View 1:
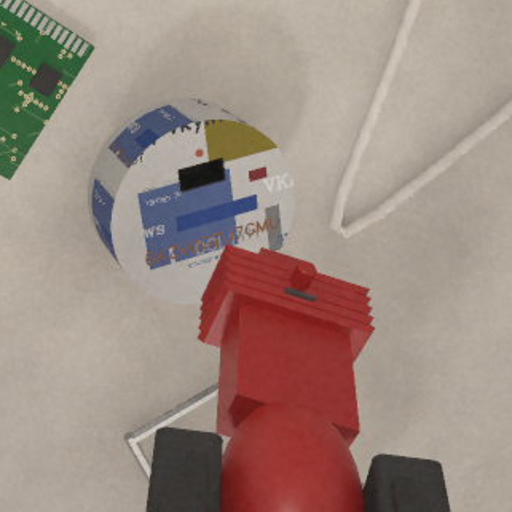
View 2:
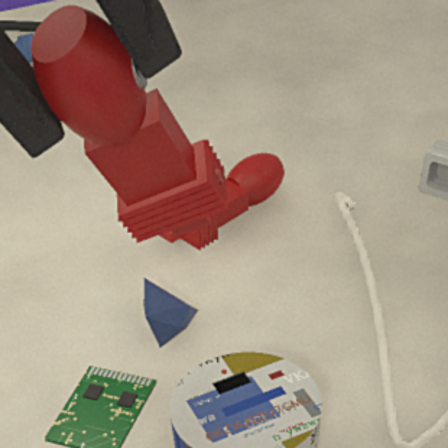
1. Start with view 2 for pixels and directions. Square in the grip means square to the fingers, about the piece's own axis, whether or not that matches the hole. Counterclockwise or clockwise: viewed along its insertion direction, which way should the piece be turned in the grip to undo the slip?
It should be turned counterclockwise in the grip.
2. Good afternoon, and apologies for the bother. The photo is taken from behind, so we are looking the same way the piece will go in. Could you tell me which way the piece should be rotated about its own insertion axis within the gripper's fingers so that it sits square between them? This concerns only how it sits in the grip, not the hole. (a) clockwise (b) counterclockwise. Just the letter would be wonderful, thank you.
b
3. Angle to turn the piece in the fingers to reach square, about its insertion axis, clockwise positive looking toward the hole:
-14°
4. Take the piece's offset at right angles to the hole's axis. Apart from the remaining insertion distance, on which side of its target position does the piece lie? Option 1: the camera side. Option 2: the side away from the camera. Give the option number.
2
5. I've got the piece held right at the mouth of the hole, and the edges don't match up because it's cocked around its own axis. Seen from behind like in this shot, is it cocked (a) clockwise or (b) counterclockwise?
a
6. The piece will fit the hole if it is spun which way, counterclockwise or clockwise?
counterclockwise
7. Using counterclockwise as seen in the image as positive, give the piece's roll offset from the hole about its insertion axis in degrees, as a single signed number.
-25
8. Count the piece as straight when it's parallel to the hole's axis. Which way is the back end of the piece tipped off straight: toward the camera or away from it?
The back end is tipped toward the camera.
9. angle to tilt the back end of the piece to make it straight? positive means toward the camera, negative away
-20°
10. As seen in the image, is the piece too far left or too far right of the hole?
Too far left
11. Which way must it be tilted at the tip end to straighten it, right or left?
left
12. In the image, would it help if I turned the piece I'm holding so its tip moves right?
No
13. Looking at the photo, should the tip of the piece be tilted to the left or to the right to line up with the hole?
To the left.
